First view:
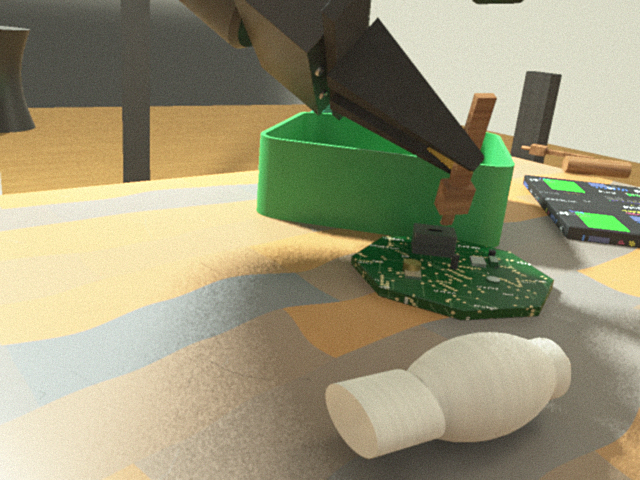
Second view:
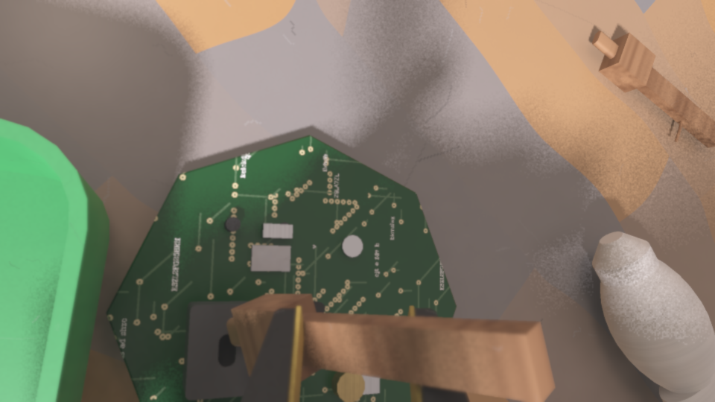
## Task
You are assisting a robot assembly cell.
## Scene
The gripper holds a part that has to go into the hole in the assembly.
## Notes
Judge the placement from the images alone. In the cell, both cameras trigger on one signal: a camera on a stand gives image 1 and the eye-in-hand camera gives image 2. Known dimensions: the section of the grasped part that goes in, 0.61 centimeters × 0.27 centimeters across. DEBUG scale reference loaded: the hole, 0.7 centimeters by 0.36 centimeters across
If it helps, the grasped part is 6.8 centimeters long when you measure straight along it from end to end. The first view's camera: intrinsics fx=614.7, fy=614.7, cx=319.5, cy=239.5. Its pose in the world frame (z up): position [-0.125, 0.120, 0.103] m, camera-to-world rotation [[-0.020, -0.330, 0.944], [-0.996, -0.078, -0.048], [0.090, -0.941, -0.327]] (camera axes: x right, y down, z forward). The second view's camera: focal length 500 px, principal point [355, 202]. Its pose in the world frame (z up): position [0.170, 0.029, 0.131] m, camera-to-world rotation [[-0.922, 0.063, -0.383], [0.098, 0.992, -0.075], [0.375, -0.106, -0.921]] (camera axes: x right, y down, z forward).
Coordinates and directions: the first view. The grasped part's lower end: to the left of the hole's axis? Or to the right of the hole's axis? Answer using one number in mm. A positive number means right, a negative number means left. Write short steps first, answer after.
Tip at [446, 223], hole at [435, 230]
Gap along the axis ≈ 4.2 mm
Pushed straight in, it lands at [444, 231]
Its miss has a component of 9.9 px right
Scale that way ≈ 2.11 px/mm
Offset = 9.9 / 2.11 = 4.7 mm
Answer: 4.7

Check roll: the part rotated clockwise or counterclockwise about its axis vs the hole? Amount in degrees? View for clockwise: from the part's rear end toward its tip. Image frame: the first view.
counterclockwise, 19°

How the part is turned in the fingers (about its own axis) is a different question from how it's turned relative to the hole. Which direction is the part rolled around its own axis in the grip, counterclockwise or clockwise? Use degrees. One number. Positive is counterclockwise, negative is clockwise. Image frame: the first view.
20

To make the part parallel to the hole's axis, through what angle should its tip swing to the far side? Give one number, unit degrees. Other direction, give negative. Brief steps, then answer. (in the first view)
If it were straight, the part would be seen about 74° from end-on
It's seen about 52° from end-on
Its rear end leans 74 - 52 = 22° to the near side, so its tip points to the far side
Answer: -22
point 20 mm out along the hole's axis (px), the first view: [441, 190]
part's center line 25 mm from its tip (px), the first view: [459, 181]
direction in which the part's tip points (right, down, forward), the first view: [-0.10, 0.74, 0.67]
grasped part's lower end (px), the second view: [233, 331]
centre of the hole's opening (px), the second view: [227, 350]
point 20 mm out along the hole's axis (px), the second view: [242, 368]
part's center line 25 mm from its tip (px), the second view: [308, 338]
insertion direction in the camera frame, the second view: [-0.38, 0.11, 0.92]
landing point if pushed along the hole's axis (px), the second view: [230, 329]

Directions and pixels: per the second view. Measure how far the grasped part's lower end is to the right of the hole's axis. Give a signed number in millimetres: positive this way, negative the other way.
0.7

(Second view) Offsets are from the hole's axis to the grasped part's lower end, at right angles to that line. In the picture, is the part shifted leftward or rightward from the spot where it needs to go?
It's shifted rightward.

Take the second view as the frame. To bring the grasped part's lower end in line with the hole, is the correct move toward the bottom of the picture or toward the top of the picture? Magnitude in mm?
down, 4.6 mm

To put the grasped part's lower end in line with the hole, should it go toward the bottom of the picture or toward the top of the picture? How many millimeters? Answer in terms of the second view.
down, 4.6 mm
